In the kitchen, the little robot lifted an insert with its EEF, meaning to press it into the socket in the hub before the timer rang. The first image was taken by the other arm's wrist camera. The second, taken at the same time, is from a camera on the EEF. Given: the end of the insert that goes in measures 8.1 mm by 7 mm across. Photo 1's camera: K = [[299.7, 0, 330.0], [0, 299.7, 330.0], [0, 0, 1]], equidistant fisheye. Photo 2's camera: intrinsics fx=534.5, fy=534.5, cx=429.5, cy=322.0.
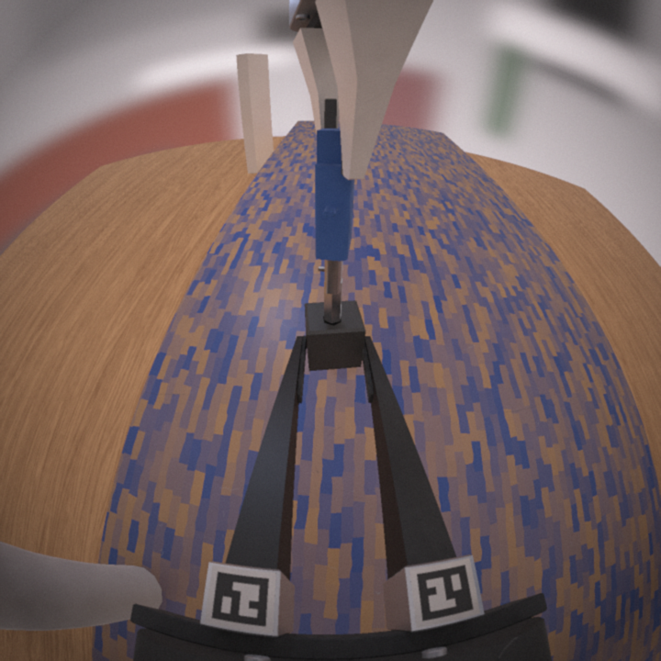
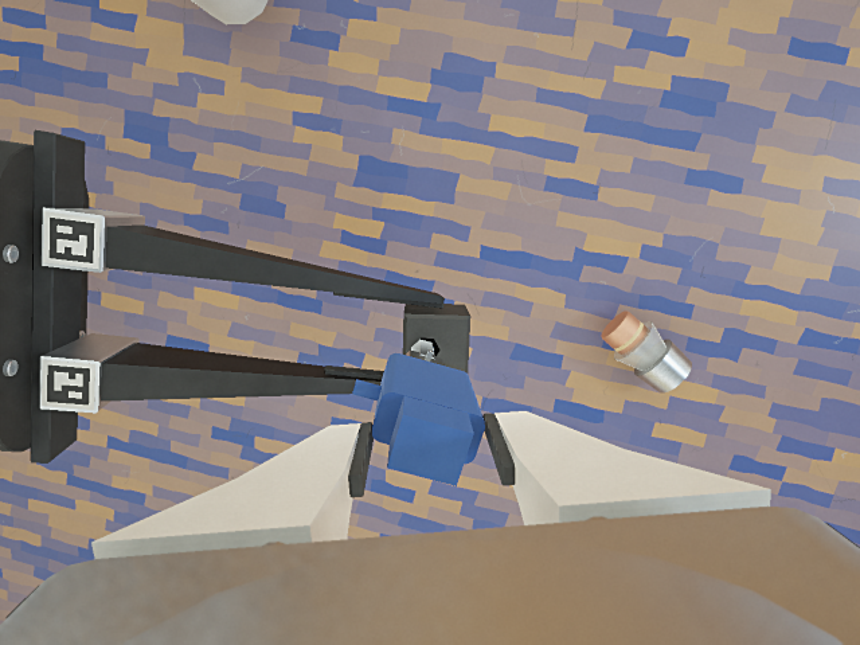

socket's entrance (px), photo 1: [332, 319]
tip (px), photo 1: [332, 317]
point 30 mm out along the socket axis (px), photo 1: [334, 260]
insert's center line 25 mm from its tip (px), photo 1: [333, 268]
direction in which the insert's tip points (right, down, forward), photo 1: [-0.02, 0.75, 0.66]
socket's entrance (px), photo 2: [426, 349]
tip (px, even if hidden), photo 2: [422, 350]
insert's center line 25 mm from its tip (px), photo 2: [424, 371]
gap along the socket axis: 0.2 cm
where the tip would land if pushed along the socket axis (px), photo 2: [422, 349]
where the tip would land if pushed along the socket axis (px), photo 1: [332, 321]
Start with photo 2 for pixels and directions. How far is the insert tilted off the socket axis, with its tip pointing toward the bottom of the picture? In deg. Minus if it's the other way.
0
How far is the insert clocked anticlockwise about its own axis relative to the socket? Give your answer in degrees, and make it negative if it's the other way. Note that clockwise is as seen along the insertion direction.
-15
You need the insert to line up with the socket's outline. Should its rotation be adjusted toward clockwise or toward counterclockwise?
It should be adjusted toward counterclockwise.
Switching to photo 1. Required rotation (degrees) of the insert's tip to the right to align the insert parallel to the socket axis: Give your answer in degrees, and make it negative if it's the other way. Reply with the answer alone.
0
